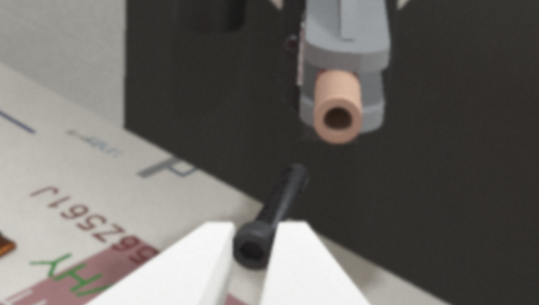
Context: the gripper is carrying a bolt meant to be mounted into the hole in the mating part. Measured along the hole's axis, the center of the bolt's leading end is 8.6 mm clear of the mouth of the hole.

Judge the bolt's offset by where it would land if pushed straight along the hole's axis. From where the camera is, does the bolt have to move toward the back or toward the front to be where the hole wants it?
front
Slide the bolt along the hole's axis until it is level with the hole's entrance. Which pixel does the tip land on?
[297, 158]
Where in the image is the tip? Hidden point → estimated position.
[296, 175]
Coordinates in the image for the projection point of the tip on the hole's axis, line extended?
[338, 137]
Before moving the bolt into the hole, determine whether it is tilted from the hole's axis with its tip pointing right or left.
Right
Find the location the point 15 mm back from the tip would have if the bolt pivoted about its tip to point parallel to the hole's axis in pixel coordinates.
[293, 210]
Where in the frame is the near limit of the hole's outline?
[338, 106]
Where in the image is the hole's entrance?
[337, 120]
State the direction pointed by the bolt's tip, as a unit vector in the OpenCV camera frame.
[0.21, -0.40, 0.89]
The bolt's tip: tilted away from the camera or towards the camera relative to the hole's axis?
Towards
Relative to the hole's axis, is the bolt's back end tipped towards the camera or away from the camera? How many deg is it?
3° away
